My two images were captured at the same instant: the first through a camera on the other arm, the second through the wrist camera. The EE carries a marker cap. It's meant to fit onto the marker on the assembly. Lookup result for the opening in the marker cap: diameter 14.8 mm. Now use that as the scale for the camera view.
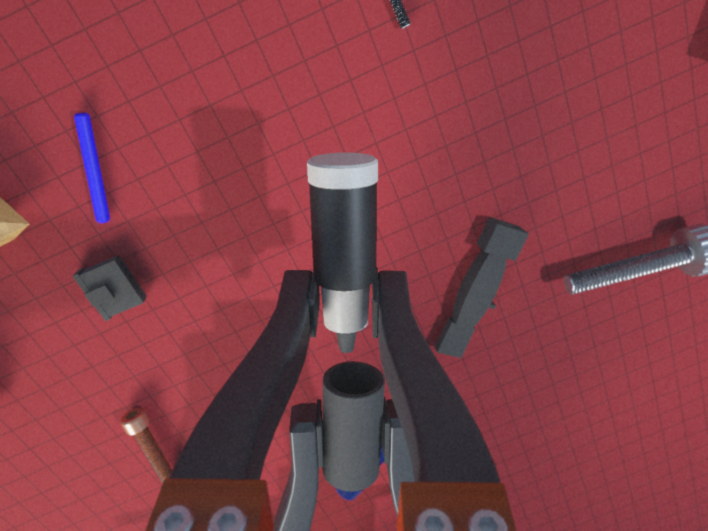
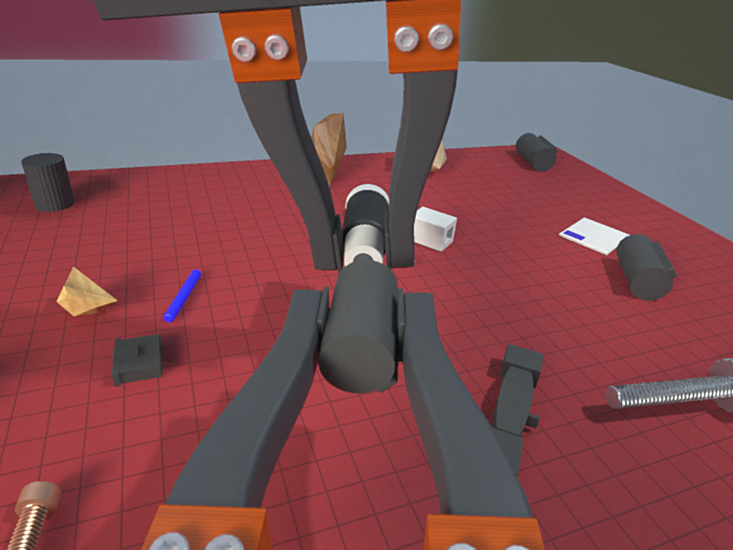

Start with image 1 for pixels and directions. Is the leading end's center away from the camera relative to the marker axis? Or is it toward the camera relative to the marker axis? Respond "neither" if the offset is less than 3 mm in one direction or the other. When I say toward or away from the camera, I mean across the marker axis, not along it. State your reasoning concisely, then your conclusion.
Image 1: leading end at [353, 378], marker at [346, 349]
Image 2: leading end at [367, 285], marker at [362, 276]
Let g be the gap along the axis, d the offset away from image 1's camera, and s the offset to the right in image 1
s ≈ 1.9 mm
In image 1 it looks 8.4 mm out along the axis: 0.84 g - 0.54 d = 8.4
In image 2 it looks 2.5 mm out along the axis: 0.53 g + 0.84 d - 0.09 s = 2.5
Solving: g = 8.6 mm, d = -2.2 mm
=> neither

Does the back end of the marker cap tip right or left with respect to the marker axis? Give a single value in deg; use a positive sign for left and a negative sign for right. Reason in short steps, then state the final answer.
Leading end at [353, 378]
30 mm back along its center line: [351, 457]
If it were straight, that would be at [355, 457]
The difference has a component of 3.9 px left
At about 3.18 px/mm, that's 3.9 / 3.18 = 1.2 mm
Its back end leans asin(1.2 / 30) = 2° that way, so its leading end points right
=> 2
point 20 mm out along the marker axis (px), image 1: [347, 405]
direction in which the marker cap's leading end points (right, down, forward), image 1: [0.03, -0.92, -0.39]
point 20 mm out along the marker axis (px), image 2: [359, 315]
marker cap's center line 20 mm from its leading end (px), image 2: [361, 327]
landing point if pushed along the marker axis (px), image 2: [368, 270]
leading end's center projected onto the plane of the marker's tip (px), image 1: [353, 353]

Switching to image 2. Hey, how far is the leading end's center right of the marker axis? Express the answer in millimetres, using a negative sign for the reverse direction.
1.7

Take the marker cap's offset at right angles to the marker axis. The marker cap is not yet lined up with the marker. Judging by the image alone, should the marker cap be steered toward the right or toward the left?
Toward the left
